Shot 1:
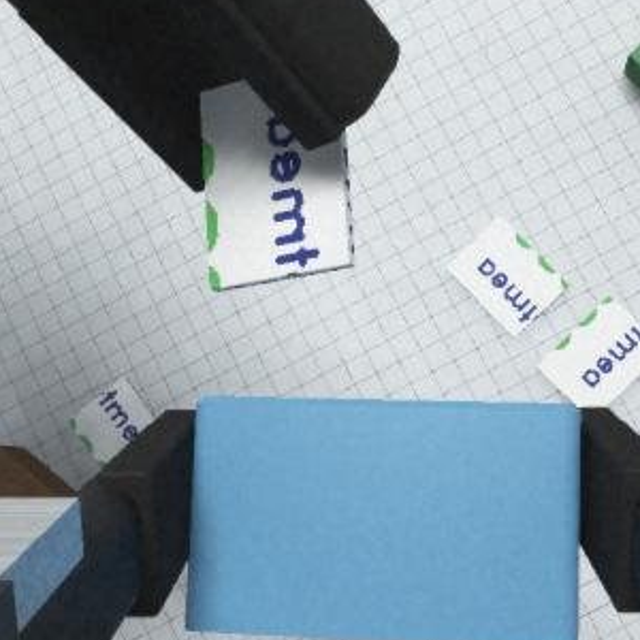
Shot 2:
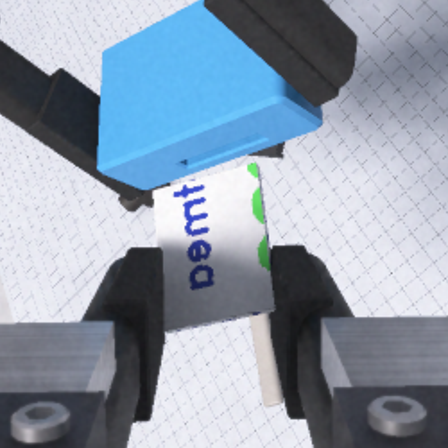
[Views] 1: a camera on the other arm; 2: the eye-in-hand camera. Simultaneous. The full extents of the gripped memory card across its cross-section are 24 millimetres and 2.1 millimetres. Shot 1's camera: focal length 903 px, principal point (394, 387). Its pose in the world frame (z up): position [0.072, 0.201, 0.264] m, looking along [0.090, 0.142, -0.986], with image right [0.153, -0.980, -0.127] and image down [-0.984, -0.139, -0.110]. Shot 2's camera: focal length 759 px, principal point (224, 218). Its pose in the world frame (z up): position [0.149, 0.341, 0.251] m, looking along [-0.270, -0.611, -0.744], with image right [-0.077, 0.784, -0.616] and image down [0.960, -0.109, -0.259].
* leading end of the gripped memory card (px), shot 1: (280, 279)
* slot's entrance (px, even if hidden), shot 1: (373, 405)
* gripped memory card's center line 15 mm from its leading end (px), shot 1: (274, 182)
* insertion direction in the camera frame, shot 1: [-0.03, 0.99, -0.10]
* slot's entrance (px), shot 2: (220, 152)
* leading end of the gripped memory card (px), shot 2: (205, 178)
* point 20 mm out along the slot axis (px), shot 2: (221, 227)
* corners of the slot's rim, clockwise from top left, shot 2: (177, 163), (256, 134), (266, 139), (187, 168)
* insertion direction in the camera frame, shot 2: [-0.02, -0.94, 0.35]
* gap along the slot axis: 17 mm
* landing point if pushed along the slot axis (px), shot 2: (204, 107)
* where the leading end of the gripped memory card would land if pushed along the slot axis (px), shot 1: (275, 391)

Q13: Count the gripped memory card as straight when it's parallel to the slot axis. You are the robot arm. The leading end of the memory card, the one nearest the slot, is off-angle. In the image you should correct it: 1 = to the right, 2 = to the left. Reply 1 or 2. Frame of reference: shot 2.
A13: 1

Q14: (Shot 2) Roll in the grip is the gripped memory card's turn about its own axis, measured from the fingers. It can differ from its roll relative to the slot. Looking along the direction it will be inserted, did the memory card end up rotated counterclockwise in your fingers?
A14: Yes

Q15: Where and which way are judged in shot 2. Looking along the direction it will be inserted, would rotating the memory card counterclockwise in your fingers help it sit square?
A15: No

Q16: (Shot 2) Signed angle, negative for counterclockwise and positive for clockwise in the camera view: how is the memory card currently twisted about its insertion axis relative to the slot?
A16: 17°

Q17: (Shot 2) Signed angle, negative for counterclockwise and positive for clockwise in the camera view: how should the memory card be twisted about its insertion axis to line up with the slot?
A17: -17°

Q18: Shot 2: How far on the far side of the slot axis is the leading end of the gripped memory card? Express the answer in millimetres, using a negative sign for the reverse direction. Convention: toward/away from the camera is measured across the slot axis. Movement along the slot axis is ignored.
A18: -23

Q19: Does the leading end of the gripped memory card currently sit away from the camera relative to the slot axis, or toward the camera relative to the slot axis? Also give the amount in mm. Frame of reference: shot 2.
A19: toward, 23 mm

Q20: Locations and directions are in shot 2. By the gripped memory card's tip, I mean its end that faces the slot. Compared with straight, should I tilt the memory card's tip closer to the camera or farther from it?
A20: Closer to the camera.
